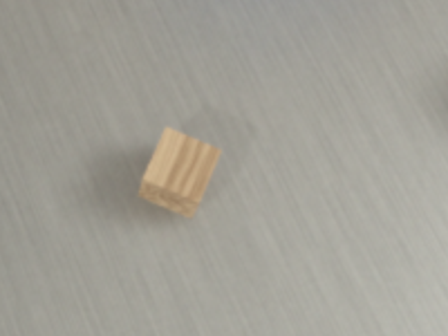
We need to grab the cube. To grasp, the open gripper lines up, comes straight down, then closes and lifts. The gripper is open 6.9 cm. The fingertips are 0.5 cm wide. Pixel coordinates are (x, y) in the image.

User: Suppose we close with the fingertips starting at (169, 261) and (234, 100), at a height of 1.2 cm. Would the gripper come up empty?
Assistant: No.
